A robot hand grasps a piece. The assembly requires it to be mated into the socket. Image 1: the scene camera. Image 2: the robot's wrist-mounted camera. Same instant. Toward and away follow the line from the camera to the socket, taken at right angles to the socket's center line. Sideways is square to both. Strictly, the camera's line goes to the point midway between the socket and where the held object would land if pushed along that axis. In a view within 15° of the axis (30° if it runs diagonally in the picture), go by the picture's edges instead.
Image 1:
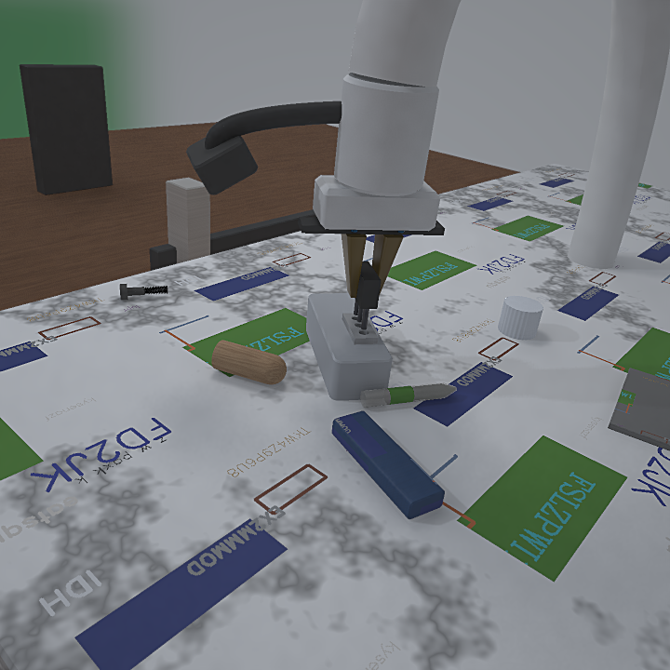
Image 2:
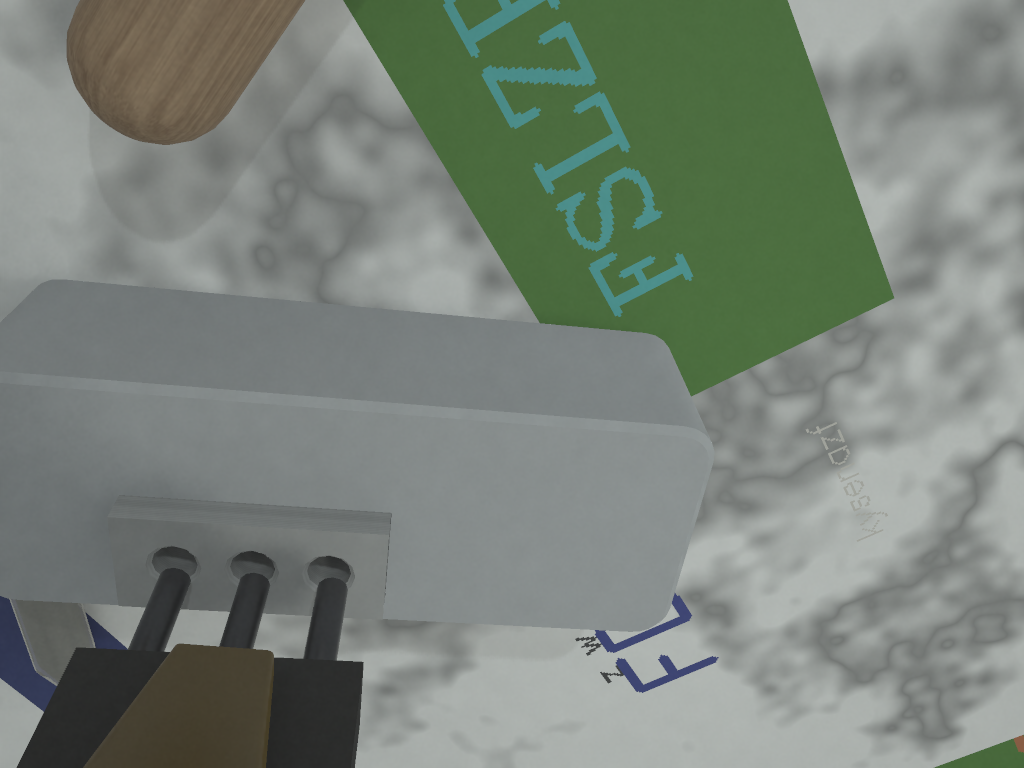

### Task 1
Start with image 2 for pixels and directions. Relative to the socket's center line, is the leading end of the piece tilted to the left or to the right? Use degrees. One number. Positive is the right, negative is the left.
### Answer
0
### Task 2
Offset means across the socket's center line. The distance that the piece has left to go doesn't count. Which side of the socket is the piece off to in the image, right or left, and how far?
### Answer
Right, 1.0 mm
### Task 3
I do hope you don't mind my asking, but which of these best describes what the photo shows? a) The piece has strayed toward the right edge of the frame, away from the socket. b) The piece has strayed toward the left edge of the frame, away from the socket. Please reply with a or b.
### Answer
a
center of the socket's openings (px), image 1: (359, 324)
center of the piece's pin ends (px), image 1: (359, 321)
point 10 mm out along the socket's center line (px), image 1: (361, 313)
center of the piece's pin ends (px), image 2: (254, 584)
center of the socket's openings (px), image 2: (251, 571)
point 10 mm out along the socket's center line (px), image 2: (238, 617)
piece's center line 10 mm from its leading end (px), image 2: (240, 632)
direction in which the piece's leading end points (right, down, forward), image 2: [-0.05, -0.50, 0.86]
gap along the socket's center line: 2.9 mm
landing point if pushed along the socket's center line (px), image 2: (258, 571)
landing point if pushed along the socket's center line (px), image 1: (359, 324)
